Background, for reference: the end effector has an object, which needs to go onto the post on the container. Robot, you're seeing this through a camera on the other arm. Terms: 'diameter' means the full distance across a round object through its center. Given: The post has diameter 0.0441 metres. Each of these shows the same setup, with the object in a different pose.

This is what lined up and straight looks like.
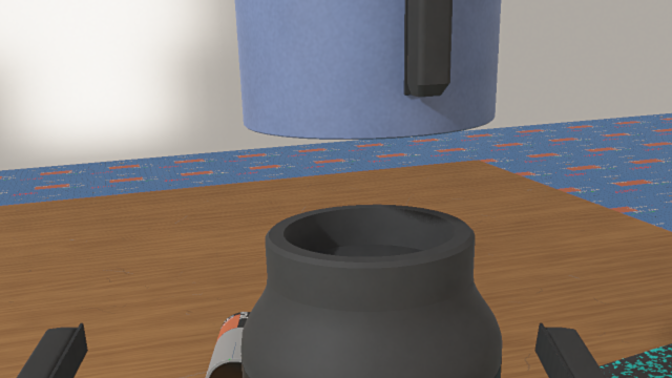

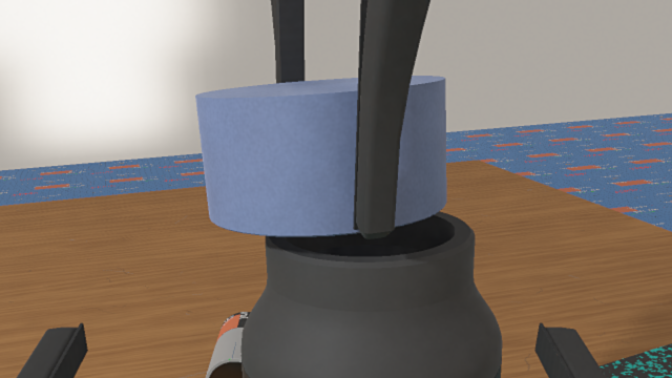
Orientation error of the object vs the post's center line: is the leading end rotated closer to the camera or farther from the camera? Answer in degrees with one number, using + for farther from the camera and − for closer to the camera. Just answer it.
-2
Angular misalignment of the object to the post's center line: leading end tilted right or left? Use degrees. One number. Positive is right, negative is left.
2
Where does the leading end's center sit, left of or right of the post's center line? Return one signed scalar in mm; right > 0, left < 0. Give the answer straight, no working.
-8.6
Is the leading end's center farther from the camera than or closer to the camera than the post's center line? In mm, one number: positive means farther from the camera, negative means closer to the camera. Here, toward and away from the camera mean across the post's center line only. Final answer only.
1.1
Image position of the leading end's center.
x=327, y=206
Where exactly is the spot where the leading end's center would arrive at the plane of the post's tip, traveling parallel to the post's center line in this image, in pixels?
x=328, y=229
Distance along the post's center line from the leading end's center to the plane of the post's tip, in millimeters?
4.9 mm

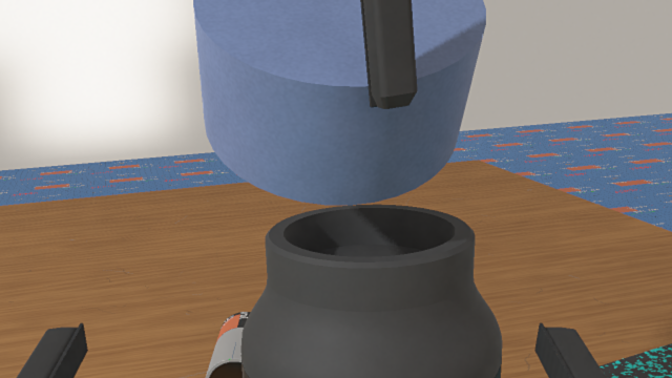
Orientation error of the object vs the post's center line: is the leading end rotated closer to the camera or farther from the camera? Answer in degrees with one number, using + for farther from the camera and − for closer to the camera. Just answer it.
30
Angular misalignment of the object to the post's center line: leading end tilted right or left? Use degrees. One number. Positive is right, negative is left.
-5
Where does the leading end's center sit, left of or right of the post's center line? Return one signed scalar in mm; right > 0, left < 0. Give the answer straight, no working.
-7.1
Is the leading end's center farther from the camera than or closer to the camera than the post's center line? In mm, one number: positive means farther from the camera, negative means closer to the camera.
-3.0
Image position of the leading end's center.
x=331, y=118
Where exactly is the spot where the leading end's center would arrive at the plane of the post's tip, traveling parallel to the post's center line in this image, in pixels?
x=334, y=234
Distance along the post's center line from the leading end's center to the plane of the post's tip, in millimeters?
23.8 mm

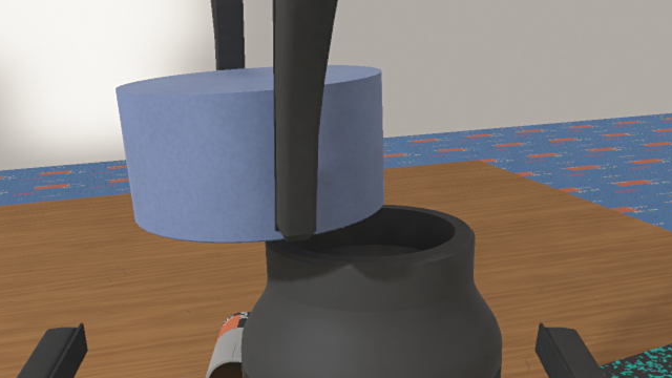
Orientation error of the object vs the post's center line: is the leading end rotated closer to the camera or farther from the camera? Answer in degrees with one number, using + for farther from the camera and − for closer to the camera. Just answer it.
0
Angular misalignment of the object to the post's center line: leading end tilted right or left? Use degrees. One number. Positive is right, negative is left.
1
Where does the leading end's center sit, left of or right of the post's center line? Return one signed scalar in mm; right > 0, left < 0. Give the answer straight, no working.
-22.0
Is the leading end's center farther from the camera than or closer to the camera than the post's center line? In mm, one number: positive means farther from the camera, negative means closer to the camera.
-5.7
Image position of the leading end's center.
x=260, y=205
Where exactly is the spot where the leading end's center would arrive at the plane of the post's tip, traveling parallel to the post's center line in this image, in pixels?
x=263, y=241
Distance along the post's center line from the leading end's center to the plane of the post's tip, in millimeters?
7.6 mm

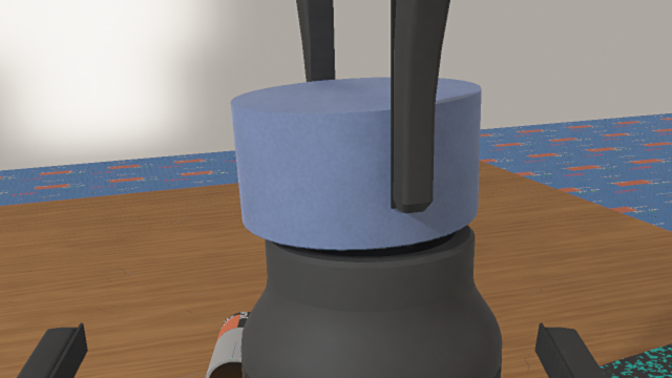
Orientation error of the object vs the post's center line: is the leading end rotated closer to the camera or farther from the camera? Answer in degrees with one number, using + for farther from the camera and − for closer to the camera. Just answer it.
2
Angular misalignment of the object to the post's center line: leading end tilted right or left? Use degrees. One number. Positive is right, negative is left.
1
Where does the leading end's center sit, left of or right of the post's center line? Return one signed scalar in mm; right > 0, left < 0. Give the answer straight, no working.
-2.1
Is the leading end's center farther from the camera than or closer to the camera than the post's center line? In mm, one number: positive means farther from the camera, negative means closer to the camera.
2.4
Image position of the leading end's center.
x=358, y=211
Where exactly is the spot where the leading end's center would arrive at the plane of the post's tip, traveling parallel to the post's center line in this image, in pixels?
x=358, y=226
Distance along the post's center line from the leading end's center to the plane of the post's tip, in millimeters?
3.4 mm

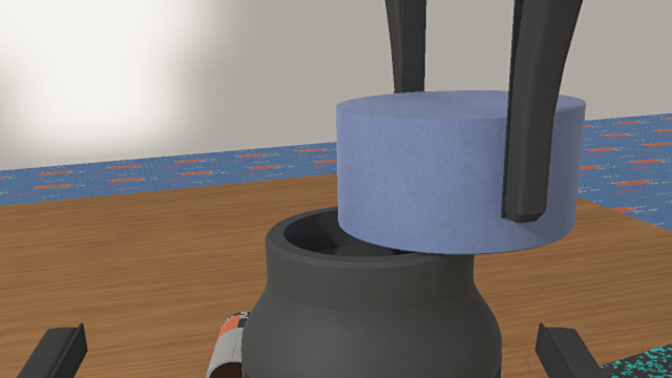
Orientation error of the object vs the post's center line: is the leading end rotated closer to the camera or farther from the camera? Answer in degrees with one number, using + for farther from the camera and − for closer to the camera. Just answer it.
0
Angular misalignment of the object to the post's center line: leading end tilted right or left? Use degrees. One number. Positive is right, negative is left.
0
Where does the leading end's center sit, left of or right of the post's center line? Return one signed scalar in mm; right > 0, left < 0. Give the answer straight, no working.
17.8
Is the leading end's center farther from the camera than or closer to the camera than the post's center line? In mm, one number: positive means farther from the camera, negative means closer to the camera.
6.5
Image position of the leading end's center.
x=452, y=219
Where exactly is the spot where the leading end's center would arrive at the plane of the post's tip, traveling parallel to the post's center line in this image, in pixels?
x=452, y=221
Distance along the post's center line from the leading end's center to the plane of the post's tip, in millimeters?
0.3 mm

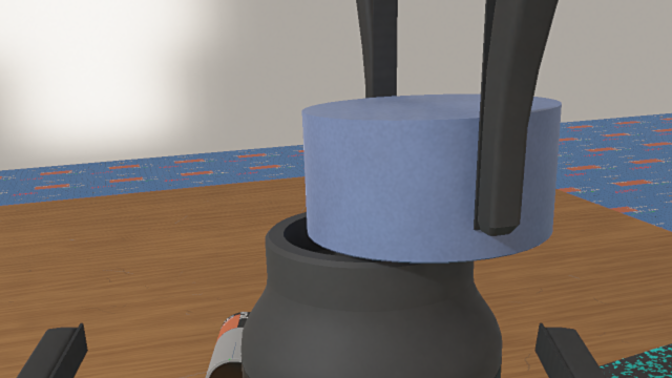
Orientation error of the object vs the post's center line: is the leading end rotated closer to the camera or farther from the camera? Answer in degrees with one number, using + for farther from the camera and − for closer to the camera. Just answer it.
-2
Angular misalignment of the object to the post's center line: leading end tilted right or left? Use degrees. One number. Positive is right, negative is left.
0
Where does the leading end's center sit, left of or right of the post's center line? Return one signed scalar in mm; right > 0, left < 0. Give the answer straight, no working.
12.1
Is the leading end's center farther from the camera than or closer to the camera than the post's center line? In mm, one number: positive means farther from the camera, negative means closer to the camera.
-1.5
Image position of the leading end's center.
x=426, y=227
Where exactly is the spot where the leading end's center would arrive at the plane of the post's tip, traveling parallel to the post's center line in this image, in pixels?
x=426, y=231
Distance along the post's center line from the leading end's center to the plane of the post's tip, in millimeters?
0.8 mm
